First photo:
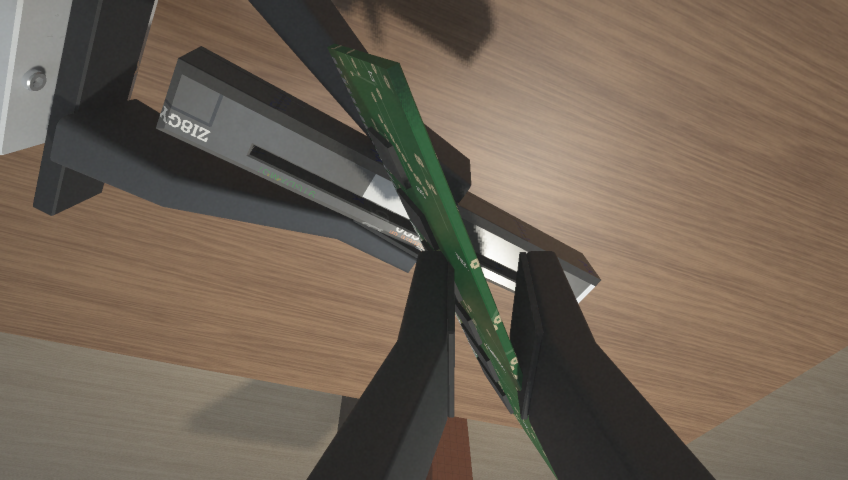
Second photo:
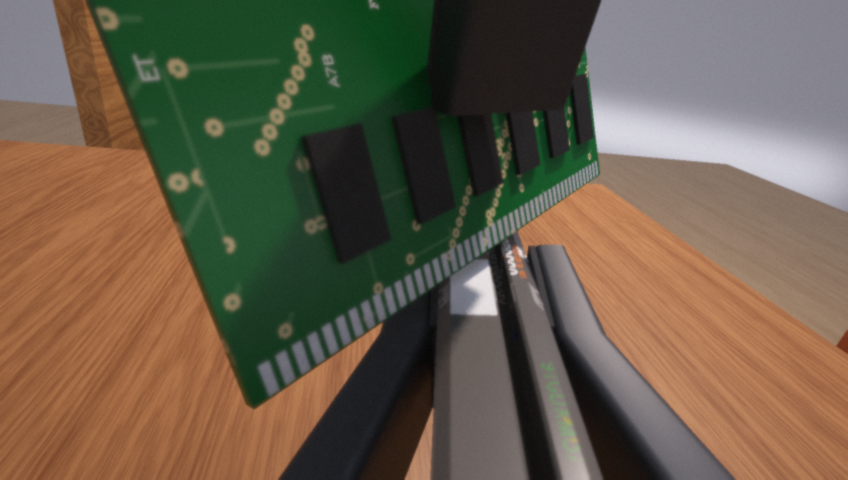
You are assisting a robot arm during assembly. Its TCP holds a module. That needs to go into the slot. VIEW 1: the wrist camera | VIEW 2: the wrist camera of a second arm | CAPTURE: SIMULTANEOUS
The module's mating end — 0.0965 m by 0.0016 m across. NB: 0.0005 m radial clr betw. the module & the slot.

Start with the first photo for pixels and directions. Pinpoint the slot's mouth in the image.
(435, 238)

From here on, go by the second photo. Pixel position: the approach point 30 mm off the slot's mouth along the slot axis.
(504, 78)

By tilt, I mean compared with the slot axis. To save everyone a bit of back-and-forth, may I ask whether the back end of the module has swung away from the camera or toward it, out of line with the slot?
Away

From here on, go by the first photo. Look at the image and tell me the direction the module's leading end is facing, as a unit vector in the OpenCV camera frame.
[-0.34, -0.43, 0.84]

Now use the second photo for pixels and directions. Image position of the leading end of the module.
(498, 241)

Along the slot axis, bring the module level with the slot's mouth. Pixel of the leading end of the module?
(497, 257)

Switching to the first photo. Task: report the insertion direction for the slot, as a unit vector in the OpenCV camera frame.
[-0.10, -0.54, 0.83]

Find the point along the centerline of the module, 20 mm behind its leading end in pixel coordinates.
(453, 278)

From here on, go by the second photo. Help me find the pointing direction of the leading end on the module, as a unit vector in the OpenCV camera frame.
[0.22, 0.94, 0.27]

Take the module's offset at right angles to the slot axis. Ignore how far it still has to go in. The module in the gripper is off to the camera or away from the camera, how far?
To the camera, 4.5 mm.

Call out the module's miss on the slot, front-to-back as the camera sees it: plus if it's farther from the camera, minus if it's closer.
-4.5 mm

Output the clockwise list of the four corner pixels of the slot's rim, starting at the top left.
(474, 173), (483, 173), (557, 474), (528, 473)

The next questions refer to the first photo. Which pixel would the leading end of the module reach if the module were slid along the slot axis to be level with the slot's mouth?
(421, 231)

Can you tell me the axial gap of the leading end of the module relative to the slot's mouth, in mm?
3.1

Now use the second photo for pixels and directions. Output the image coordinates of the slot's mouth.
(494, 246)

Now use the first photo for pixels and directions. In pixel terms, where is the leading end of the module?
(422, 238)

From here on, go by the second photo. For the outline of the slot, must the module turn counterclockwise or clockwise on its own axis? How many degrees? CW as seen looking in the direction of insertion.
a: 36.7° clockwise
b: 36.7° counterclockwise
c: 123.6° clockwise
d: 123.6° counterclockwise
b

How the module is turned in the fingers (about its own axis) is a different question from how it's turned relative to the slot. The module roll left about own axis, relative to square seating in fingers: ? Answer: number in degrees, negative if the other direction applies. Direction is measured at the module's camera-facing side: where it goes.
-20.8

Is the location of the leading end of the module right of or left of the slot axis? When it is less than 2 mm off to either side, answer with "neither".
neither

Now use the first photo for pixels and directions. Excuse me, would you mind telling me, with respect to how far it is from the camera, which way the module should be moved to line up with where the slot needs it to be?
Farther from the camera
